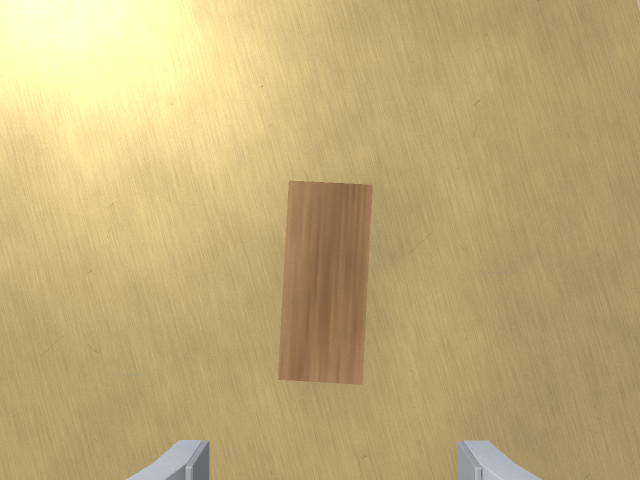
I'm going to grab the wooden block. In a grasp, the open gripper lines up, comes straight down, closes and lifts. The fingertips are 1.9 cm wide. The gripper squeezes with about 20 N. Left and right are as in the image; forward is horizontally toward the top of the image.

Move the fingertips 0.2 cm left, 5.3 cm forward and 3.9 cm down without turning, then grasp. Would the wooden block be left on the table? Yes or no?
Yes
